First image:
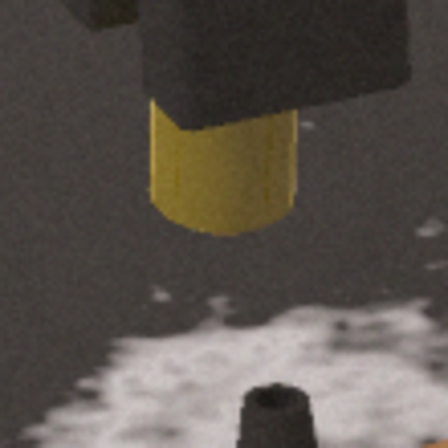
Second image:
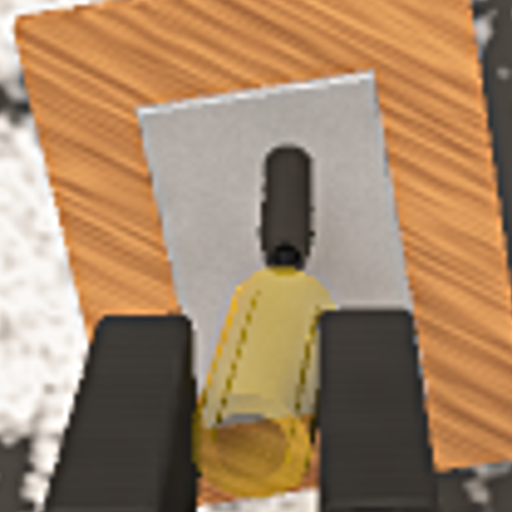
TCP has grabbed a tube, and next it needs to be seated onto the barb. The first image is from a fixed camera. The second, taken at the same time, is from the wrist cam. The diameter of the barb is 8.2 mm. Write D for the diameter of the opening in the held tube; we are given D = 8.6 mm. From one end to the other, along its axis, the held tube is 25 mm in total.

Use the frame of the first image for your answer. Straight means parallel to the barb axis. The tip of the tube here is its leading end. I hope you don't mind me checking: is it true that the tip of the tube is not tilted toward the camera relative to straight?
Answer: Yes

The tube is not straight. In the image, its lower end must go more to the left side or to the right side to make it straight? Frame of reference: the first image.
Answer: right

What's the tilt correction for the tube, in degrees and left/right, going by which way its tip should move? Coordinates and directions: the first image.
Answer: 3.0° right

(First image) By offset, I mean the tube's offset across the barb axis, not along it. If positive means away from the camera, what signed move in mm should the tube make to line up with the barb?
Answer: +1.5 mm

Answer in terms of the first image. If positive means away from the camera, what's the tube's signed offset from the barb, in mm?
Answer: -1.5 mm

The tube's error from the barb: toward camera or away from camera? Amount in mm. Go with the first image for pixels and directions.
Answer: Toward camera, 1.5 mm.

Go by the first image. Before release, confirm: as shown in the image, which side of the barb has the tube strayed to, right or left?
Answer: Left
